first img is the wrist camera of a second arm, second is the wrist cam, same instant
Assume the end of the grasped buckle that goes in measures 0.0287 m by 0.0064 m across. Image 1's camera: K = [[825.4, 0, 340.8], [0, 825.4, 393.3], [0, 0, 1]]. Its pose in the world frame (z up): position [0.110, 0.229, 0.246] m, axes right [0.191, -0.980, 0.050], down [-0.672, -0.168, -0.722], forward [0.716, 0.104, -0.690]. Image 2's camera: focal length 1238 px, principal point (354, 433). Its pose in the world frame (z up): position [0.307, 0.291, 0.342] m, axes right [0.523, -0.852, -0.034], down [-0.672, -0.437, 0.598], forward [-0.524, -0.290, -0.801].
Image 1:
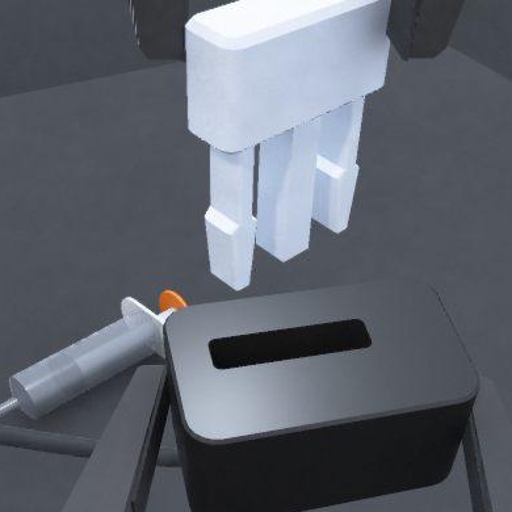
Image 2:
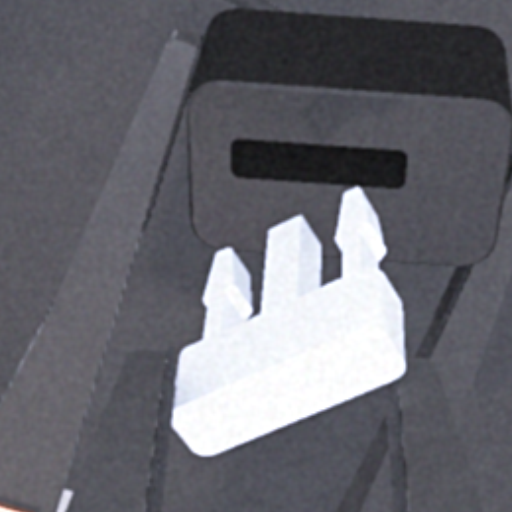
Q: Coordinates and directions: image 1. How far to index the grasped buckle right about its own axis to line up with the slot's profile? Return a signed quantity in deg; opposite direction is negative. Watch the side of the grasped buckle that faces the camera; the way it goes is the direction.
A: -32
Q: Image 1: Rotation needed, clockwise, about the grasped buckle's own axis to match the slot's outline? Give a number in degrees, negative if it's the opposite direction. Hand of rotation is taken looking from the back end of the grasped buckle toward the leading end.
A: +32
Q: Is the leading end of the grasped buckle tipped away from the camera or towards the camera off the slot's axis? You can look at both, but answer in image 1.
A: towards
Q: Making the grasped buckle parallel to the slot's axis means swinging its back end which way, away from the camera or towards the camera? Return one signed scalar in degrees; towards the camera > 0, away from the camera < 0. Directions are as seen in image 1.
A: +3
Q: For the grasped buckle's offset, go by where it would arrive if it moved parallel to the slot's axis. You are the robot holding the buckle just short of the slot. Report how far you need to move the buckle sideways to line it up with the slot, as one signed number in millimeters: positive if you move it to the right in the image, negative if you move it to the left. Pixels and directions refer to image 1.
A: +2.6 mm
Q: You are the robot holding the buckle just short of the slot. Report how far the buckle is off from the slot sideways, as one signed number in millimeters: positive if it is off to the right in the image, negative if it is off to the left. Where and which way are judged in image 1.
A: -2.6 mm
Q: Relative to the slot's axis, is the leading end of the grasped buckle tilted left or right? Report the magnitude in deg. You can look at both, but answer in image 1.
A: left, 1 deg
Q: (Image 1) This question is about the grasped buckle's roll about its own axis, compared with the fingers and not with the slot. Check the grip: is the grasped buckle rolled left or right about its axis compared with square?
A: right
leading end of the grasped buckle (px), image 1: (281, 248)
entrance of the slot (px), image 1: (291, 343)
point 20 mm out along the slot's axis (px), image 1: (296, 261)
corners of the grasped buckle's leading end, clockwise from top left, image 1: (209, 271), (320, 210), (348, 227), (237, 291)
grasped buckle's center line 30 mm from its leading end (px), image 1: (294, 73)
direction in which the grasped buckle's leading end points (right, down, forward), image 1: [-0.11, 0.68, 0.73]
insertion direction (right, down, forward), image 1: [-0.09, 0.64, 0.76]
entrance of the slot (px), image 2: (318, 164)
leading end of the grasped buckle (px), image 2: (295, 236)
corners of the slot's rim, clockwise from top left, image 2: (230, 137), (408, 150), (404, 189), (230, 177)
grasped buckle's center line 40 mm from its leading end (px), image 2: (284, 398)
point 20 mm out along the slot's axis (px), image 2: (312, 231)
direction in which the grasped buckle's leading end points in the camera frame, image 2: [0.00, -0.66, 0.75]
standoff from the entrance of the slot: 22.6 mm
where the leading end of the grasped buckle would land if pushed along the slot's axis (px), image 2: (304, 159)
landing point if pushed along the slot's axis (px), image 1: (277, 342)
